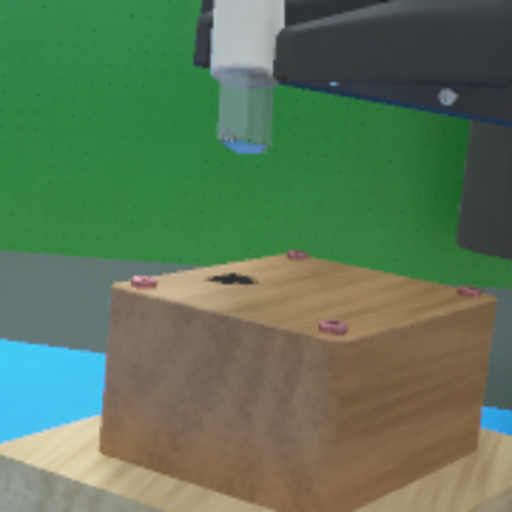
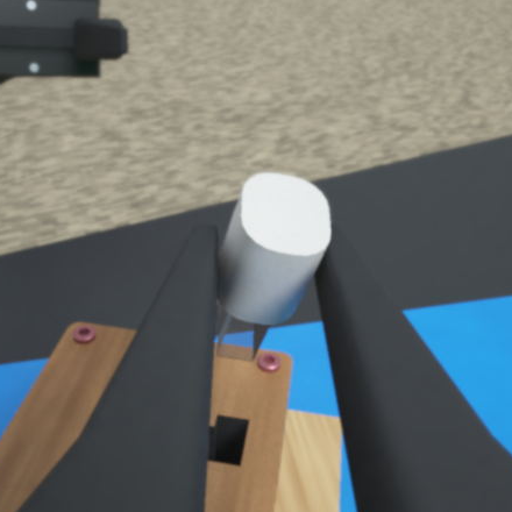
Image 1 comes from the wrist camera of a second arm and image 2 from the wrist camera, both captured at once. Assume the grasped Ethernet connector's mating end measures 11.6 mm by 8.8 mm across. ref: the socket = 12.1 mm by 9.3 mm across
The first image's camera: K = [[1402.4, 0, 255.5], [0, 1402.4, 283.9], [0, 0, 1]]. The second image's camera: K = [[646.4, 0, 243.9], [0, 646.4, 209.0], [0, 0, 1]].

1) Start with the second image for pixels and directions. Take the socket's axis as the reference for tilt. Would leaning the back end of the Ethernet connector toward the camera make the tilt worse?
Yes
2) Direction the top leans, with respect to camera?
Toward the camera.
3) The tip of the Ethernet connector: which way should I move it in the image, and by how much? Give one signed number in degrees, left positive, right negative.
-11°
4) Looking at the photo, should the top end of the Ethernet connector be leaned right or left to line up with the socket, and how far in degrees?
Left, 11°
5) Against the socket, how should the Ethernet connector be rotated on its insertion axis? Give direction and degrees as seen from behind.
Clockwise 10°
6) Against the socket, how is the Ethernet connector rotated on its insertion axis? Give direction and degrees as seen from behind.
Anticlockwise 10°
